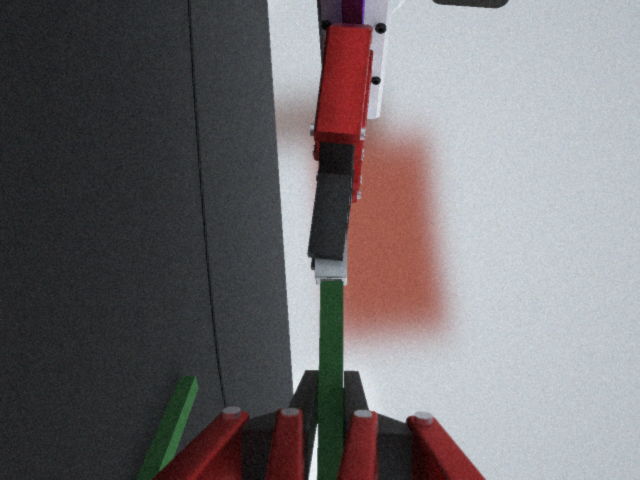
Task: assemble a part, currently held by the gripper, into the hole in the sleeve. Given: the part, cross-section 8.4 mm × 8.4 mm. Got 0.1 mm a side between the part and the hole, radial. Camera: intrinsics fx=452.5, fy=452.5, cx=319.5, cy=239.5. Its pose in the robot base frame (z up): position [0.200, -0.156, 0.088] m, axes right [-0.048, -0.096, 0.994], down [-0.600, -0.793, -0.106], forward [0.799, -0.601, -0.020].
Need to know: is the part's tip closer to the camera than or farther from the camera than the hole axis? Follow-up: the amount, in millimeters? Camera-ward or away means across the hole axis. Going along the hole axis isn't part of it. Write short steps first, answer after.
Tip at [332, 284], hole at [331, 281]
Gap along the axis ≈ 3.5 mm
Pushed straight in, it lands at [332, 275]
Its miss has a component of 6.4 px closer to the camera
Scale that way ≈ 0.68 px/mm
Offset = 6.4 / 0.68 = 9.4 mm
So: closer, 9.4 mm
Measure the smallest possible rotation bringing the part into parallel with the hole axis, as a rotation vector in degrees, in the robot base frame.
[0, -1, 3]
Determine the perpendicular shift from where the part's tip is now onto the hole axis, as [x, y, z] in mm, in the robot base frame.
[5.2, -7.8, -0.7]
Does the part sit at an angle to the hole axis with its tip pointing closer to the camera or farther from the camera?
farther
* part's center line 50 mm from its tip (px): [331, 431]
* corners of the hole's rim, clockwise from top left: [319, 278], [342, 278], [342, 284], [320, 284]
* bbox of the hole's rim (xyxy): [319, 278, 342, 284]
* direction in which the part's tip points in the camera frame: [0.02, -0.92, 0.38]
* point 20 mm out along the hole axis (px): [330, 333]
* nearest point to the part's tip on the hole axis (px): [330, 290]
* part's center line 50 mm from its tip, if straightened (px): [330, 430]
